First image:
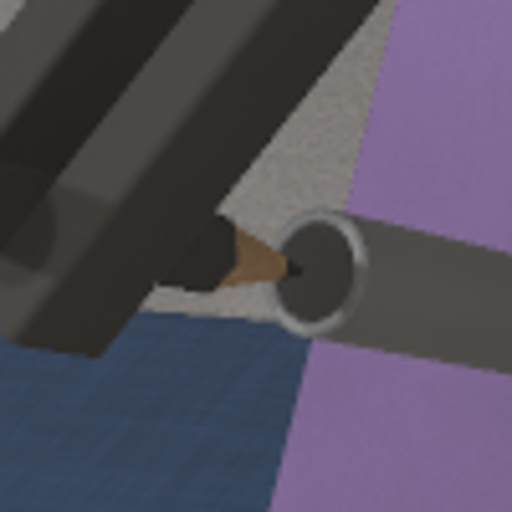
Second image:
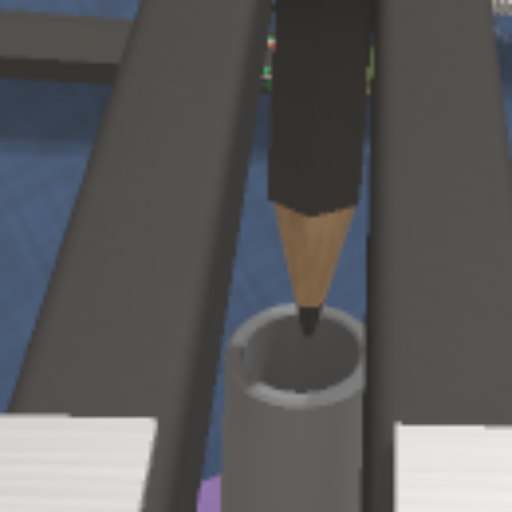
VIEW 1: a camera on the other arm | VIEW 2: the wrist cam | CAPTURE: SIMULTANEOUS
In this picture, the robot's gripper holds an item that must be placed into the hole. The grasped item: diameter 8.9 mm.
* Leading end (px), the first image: x=300, y=271
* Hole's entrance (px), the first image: x=313, y=271
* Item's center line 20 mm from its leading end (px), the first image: x=169, y=243
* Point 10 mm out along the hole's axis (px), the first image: x=250, y=258
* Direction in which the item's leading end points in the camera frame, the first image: [0.56, 0.22, 0.80]
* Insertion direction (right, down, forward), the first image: [0.56, 0.22, 0.80]
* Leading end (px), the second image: x=308, y=333
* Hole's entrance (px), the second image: x=302, y=349
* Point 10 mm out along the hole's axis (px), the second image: x=307, y=250
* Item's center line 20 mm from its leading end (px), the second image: x=318, y=131
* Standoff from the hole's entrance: 1.2 mm
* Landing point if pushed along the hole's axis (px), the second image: x=307, y=345
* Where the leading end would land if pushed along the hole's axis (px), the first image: x=307, y=273

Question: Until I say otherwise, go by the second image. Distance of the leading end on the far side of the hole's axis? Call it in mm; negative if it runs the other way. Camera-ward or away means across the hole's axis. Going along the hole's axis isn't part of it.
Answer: 0.6
